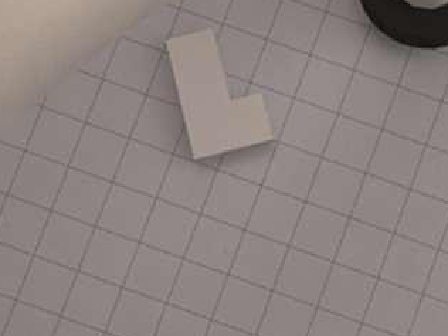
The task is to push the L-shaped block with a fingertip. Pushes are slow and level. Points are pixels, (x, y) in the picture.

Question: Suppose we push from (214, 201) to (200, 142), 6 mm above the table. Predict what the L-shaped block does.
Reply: It slides, and turns clockwise by about 15° (seen from above).
